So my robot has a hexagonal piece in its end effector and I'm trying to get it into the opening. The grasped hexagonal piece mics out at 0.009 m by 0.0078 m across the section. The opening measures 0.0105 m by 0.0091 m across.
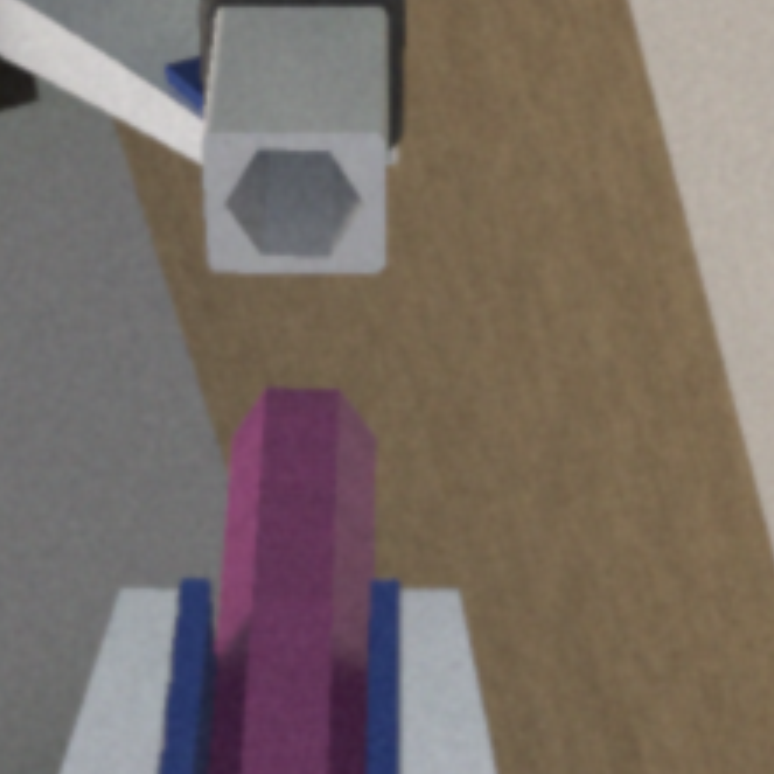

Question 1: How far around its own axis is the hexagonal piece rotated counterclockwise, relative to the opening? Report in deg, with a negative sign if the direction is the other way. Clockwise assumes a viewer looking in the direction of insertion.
0
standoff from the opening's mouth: 32.1 mm
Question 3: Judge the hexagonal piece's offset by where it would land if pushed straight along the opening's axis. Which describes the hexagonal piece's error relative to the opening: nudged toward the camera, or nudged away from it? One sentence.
It's nudged toward the camera.
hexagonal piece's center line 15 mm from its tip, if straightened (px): (296, 588)
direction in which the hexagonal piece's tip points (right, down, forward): [0.01, -0.72, 0.69]
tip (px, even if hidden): (304, 431)
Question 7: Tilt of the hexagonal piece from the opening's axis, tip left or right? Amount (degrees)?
0°
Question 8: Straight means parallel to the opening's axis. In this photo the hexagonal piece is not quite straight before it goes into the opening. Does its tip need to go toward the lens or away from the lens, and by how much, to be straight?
Away from the lens, 2°
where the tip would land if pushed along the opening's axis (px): (318, 162)
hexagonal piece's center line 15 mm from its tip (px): (296, 596)
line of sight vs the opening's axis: 32°
